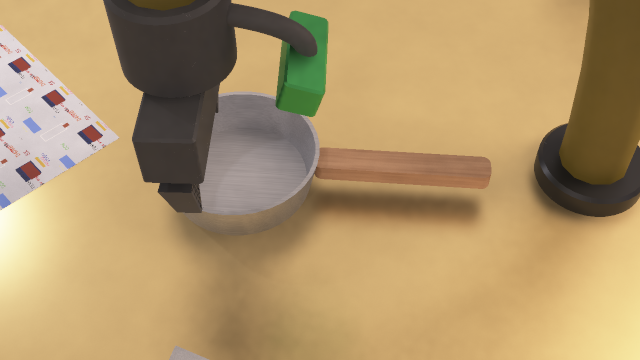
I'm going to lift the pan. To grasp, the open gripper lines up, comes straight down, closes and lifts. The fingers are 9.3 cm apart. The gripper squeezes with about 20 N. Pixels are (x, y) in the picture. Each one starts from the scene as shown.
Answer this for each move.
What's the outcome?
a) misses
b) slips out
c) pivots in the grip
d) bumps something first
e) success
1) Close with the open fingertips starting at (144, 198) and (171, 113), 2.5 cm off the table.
b
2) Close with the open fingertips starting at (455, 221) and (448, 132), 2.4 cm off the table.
c
